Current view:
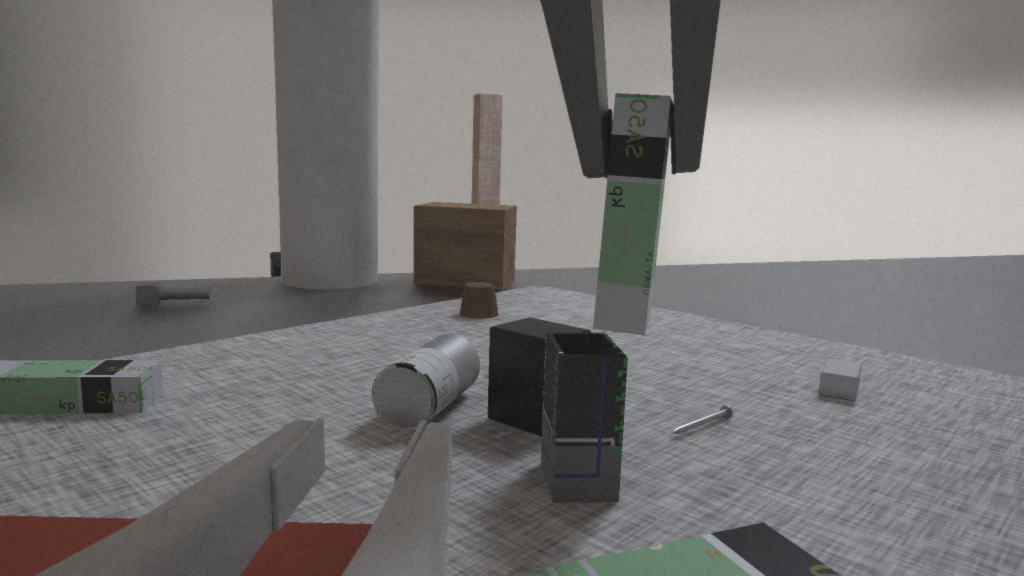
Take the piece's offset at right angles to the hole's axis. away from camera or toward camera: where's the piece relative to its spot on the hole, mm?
toward camera, 7.5 mm

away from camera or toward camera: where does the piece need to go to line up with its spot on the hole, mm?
away from camera, 7.5 mm

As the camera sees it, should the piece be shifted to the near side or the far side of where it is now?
the far side

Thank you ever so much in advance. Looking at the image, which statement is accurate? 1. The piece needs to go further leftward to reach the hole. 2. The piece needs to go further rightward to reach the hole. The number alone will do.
1

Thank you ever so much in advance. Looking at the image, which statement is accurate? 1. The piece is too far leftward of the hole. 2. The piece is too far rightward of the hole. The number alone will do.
2

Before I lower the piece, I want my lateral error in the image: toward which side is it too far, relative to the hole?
The right.

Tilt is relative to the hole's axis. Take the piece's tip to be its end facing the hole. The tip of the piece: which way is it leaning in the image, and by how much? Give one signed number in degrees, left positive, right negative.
2°

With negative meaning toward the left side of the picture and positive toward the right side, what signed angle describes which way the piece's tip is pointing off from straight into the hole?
-2°
